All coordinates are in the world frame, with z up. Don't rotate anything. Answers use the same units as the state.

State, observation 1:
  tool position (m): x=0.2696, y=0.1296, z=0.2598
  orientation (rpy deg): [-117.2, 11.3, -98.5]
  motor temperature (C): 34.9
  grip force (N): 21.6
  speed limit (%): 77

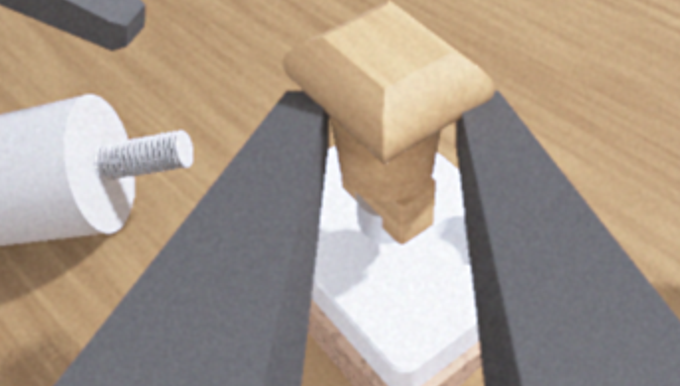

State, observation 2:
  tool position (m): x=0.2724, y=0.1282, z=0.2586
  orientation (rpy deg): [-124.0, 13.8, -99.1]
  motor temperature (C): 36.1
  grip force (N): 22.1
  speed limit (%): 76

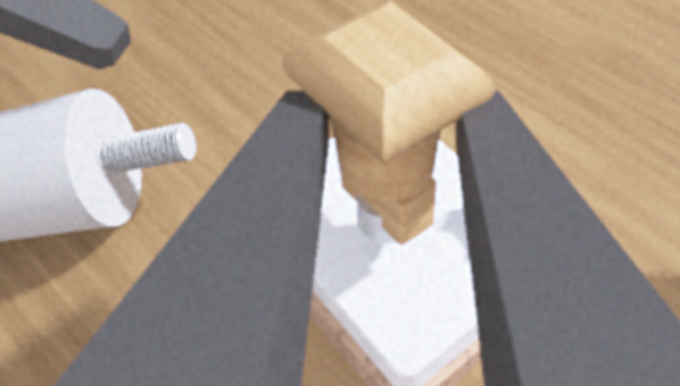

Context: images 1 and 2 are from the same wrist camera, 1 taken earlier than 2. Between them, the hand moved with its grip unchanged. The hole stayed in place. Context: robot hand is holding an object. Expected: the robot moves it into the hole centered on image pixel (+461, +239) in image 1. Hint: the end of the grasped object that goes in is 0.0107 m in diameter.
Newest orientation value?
[-124.0, 13.8, -99.1]
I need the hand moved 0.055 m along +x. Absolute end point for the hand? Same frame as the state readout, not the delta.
x=0.3274, y=0.1282, z=0.2586
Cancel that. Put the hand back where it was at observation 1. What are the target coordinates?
x=0.2696, y=0.1296, z=0.2598
